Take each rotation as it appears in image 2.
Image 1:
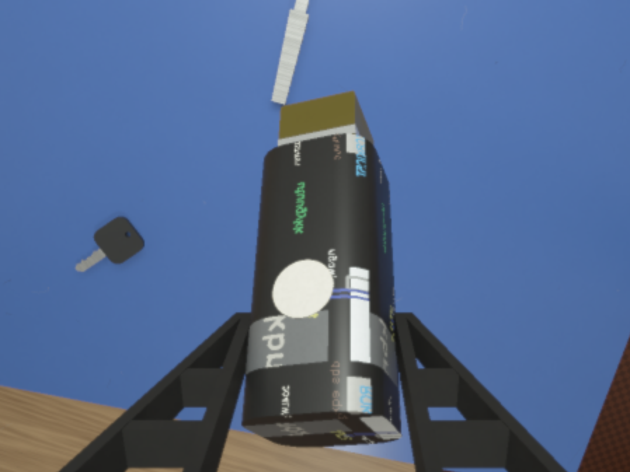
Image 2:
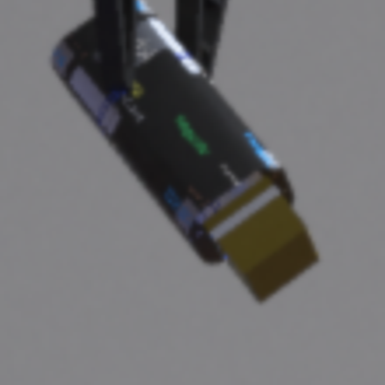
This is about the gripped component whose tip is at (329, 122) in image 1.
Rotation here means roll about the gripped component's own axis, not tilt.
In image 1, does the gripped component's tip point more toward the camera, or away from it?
Away
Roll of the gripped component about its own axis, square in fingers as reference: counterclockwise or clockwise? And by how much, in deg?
Clockwise, 17°
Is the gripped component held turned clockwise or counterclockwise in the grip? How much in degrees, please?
Clockwise, 17°
